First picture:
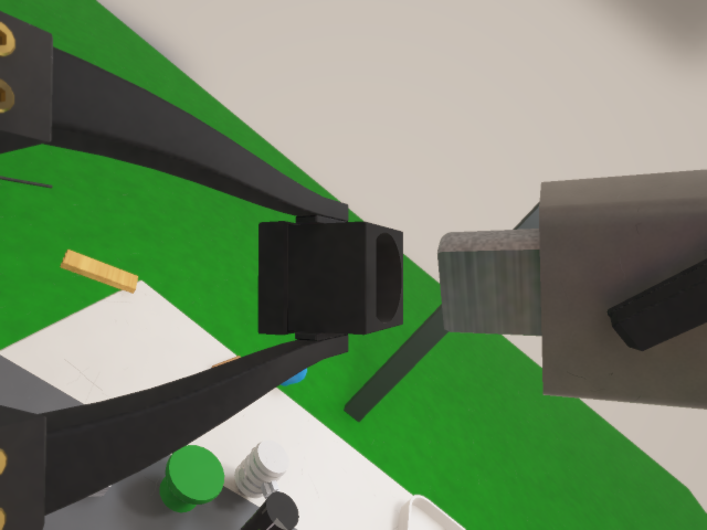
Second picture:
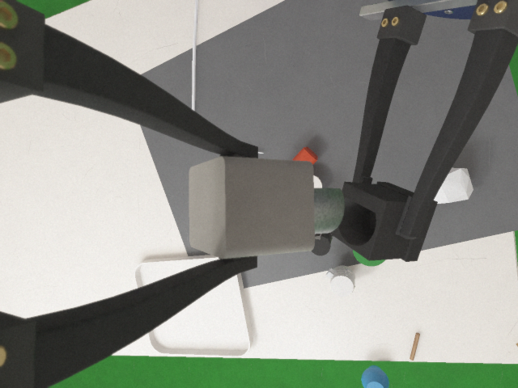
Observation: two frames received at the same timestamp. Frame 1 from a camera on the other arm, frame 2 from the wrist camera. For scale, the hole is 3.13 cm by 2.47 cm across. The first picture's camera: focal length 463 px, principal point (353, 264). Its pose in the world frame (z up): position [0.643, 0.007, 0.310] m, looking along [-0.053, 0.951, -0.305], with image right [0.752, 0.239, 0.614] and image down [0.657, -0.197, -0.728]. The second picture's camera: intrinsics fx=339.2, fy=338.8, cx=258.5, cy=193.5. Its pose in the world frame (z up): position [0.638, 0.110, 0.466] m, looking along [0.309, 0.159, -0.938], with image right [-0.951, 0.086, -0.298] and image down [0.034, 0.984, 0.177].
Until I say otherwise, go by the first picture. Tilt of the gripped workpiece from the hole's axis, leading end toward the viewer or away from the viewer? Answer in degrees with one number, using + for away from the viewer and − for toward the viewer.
-2
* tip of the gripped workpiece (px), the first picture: (446, 281)

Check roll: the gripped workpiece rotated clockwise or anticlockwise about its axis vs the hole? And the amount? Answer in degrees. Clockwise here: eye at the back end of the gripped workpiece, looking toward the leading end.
21° anticlockwise
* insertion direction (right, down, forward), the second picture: [0.88, 0.04, 0.47]

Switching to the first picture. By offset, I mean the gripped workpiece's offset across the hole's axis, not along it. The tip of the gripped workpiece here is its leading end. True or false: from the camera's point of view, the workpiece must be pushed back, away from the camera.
True

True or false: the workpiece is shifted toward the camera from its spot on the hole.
True
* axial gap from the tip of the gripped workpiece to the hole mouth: 22.8 mm
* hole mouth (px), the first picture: (386, 277)
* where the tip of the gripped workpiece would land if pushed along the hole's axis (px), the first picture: (377, 281)
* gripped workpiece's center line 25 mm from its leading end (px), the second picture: (288, 205)
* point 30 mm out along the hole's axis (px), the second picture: (314, 218)
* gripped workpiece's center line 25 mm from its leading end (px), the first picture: (532, 282)
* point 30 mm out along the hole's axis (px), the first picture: (474, 277)
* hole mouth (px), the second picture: (355, 219)
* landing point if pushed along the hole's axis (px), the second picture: (357, 206)
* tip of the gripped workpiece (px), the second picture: (326, 205)
